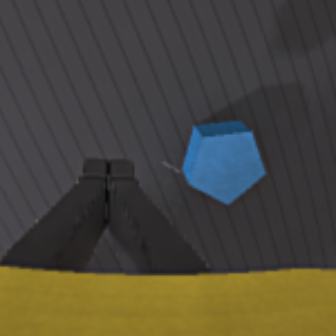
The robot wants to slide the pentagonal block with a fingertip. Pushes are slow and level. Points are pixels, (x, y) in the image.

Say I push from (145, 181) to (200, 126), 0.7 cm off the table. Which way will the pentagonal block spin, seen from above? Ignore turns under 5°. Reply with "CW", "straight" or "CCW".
CW
